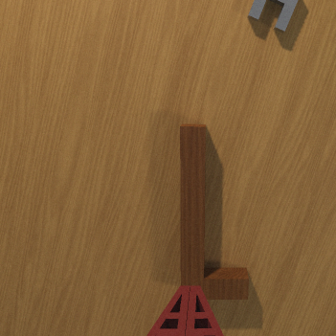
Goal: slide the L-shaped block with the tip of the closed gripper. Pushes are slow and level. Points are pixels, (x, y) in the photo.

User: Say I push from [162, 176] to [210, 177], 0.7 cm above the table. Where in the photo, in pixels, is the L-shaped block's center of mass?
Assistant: [200, 228]

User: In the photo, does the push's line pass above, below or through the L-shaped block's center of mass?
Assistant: Above it

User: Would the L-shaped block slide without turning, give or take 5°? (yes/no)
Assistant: no
